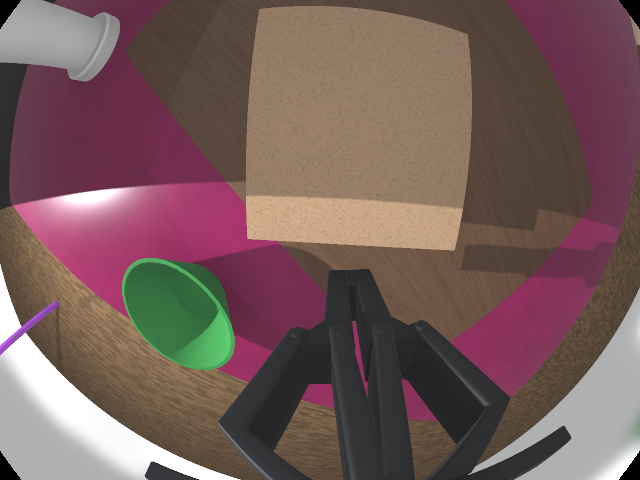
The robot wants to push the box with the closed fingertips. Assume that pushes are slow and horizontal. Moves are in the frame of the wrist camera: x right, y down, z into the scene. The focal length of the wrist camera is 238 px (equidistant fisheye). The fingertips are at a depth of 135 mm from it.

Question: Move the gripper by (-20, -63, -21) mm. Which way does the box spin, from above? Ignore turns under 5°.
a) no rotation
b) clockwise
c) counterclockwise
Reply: b

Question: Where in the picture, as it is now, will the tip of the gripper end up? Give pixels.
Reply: (313, 168)

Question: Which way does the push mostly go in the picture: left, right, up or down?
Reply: up

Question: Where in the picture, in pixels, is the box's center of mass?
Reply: (356, 128)
